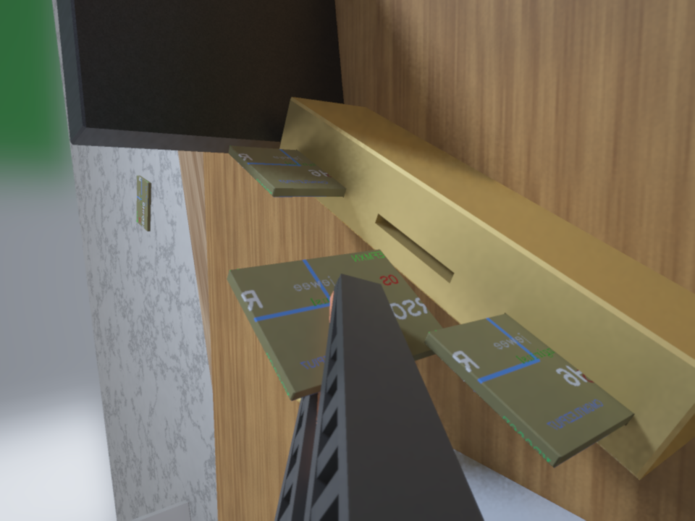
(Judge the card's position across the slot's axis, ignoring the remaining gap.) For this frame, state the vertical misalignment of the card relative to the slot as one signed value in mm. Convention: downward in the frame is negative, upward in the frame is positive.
-10 mm

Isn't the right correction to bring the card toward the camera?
No

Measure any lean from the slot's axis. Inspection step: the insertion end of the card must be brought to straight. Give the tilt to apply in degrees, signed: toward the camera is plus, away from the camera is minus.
-1.7°

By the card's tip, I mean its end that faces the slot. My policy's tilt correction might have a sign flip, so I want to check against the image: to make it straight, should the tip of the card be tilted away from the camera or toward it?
The tip should be tilted away from the camera.

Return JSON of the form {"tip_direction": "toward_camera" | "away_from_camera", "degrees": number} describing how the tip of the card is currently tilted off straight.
{"tip_direction": "toward_camera", "degrees": 1.7}

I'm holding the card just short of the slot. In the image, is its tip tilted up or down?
Up

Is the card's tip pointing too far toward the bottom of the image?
No

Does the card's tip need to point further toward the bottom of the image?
Yes

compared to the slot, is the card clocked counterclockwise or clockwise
clockwise

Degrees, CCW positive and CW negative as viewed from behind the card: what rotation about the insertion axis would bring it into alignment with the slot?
11.3°

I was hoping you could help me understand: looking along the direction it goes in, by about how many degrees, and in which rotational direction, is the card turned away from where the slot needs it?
11.3° clockwise
